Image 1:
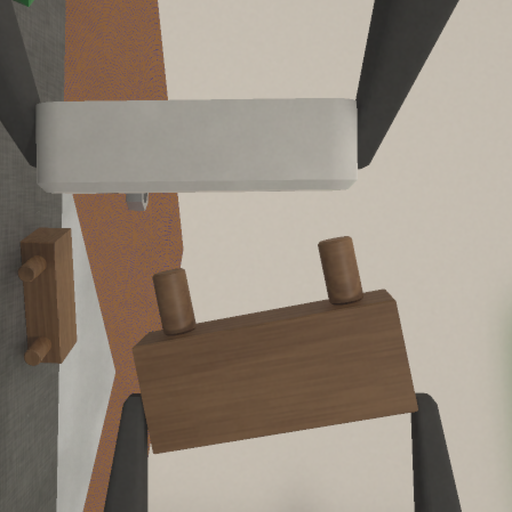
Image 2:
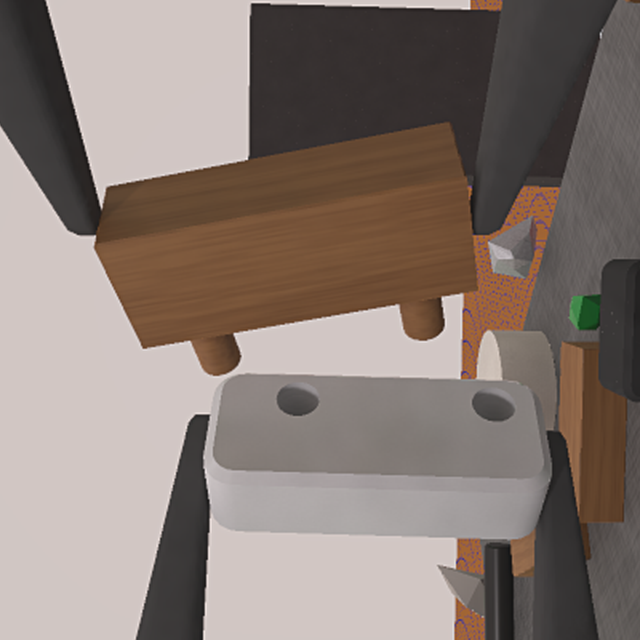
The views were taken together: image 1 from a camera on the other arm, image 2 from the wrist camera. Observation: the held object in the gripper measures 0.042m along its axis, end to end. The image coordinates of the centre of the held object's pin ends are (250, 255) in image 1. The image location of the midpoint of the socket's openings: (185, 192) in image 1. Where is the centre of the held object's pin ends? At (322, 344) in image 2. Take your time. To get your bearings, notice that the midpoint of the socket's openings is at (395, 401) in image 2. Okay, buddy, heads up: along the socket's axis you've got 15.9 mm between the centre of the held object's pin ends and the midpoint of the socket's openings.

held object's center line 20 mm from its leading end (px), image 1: (266, 334)
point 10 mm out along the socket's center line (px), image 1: (185, 232)
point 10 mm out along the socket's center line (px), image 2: (398, 371)
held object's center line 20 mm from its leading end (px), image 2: (302, 274)
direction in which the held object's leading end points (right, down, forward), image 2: [0.18, 0.71, 0.68]
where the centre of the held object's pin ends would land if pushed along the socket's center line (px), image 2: (322, 394)
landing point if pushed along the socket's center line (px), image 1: (249, 191)
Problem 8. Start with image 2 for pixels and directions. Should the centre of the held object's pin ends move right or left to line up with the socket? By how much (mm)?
15.9 mm right
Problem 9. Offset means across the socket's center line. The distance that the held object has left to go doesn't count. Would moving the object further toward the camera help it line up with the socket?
Yes
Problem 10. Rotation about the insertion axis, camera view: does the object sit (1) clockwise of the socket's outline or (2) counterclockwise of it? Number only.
2
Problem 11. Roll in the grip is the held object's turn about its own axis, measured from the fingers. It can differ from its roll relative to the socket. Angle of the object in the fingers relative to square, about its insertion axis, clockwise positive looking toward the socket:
-3°
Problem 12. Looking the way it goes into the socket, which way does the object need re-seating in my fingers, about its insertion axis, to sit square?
Clockwise
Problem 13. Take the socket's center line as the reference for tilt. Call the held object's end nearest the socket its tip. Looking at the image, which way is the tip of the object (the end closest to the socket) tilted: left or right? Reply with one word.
right
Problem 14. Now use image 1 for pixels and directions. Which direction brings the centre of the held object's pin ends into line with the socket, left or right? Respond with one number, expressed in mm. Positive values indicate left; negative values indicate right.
15.9
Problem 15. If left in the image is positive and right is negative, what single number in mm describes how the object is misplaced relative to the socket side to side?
-15.9 mm
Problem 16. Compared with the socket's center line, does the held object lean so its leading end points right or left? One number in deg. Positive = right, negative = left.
-11
